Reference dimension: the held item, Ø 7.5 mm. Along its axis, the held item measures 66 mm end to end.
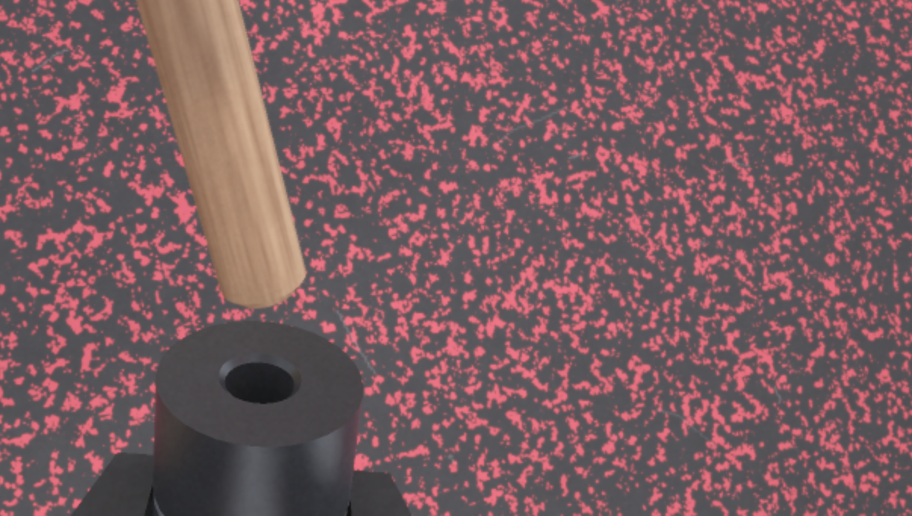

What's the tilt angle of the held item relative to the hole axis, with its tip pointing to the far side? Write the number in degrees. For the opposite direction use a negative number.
1
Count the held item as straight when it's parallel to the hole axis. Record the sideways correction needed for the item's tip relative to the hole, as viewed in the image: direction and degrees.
Left, 17°
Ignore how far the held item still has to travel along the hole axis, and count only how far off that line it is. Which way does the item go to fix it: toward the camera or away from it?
Away from the camera, 16.4 mm.
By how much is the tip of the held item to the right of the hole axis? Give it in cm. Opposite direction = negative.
0.00
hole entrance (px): (260, 377)
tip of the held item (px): (266, 291)
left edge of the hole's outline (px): (225, 374)
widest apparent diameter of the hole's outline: 70 px
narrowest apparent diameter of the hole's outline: 42 px
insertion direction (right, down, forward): [-0.07, 0.93, 0.37]
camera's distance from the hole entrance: 10.7 cm
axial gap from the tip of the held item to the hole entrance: 2.06 cm
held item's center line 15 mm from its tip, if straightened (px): (278, 129)
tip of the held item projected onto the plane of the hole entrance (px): (251, 481)
